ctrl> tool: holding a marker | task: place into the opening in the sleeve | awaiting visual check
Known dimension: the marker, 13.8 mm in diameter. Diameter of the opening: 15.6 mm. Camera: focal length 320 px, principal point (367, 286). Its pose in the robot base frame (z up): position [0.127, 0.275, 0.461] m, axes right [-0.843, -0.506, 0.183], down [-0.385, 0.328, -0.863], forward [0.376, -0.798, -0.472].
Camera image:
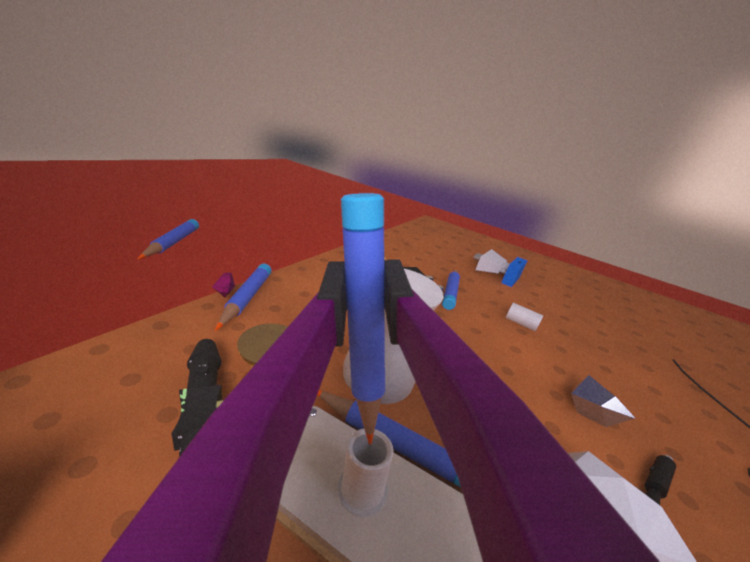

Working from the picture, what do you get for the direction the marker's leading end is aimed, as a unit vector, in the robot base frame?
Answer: [-0.24, 0.00, -0.97]

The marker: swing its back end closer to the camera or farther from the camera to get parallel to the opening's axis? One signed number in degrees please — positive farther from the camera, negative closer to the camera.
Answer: -3

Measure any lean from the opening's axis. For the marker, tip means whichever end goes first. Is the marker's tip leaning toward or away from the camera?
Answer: It's leaning toward the camera.

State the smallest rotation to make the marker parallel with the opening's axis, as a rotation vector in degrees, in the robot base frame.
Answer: [0, -10, 0]

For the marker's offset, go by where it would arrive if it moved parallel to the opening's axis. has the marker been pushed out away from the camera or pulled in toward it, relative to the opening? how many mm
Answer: pushed out away from the camera, 2 mm

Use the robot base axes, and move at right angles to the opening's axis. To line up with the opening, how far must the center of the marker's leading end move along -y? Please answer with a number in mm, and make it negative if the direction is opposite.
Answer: -1

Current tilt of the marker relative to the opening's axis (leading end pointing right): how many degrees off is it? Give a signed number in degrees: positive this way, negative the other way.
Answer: 9
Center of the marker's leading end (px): (370, 443)
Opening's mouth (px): (370, 447)
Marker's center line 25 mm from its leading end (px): (368, 398)
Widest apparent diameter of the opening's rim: 36 px
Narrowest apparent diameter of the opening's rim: 31 px
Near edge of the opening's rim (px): (367, 463)
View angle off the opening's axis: 38 deg
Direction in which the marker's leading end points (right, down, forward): [0.03, 0.93, 0.37]
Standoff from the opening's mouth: 0 mm
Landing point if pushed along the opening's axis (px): (370, 443)
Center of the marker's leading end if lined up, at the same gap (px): (370, 446)
